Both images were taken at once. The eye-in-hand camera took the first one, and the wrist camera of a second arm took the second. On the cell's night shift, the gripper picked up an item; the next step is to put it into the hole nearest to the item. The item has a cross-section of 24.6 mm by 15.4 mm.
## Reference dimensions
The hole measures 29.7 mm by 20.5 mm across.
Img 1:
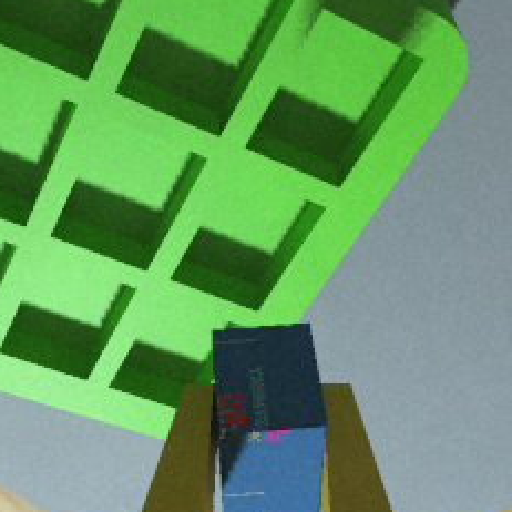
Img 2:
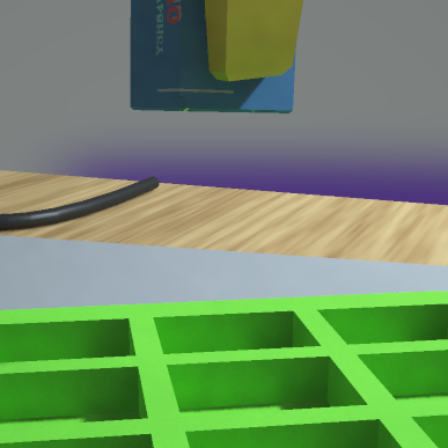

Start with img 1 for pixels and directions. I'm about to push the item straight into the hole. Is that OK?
Not yet. Swing the item's rear end 3° left and 4° to the near side, pivoting on its leading end. Turn it 27° clockwise, as seen from its rear end. Move the item 4.6 mm to the far side. Then push it straight in.
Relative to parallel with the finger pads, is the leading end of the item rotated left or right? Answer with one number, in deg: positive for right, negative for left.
-6
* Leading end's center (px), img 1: [260, 376]
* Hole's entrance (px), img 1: [245, 244]
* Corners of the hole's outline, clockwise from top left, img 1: [232, 168], [326, 207], [257, 311], [169, 279]
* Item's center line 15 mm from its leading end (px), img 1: [269, 448]
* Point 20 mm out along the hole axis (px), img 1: [248, 309]
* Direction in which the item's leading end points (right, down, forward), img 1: [-0.10, -0.72, 0.69]
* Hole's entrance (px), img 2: [233, 330]
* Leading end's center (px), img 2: [211, 111]
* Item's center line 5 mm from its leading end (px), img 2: [212, 82]
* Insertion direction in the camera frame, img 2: [0.00, 0.95, 0.32]
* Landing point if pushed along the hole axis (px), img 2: [210, 333]
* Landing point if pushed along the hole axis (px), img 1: [252, 225]
